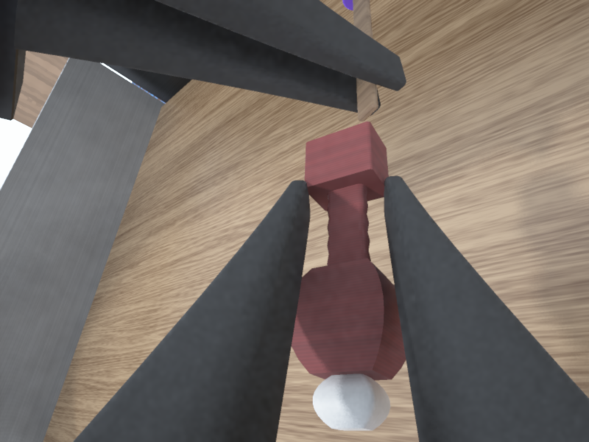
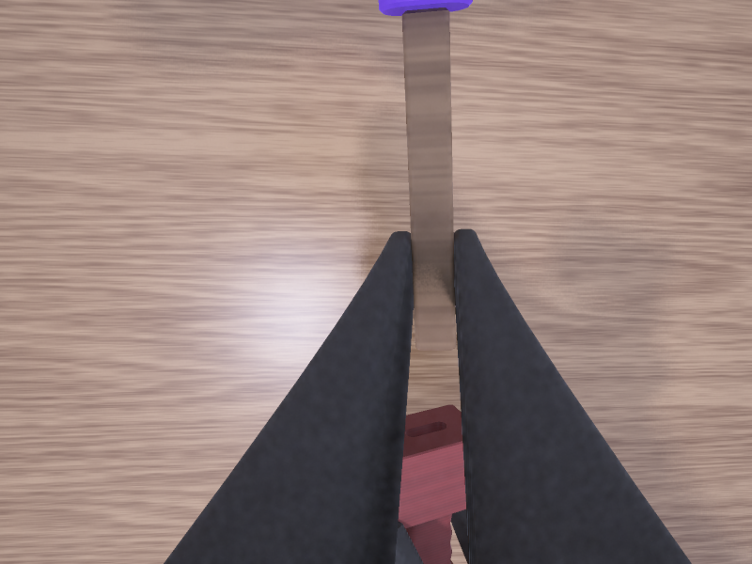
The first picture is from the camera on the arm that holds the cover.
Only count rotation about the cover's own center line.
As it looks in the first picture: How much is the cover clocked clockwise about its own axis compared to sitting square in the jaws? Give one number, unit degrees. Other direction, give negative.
-22.6

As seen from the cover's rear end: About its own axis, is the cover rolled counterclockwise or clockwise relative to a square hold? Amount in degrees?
Counterclockwise, 22.6 degrees

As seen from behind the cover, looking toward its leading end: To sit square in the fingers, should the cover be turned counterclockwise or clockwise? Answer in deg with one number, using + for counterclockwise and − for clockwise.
-22.6

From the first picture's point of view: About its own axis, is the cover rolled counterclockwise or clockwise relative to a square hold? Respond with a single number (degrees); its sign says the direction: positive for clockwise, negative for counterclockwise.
-22.6
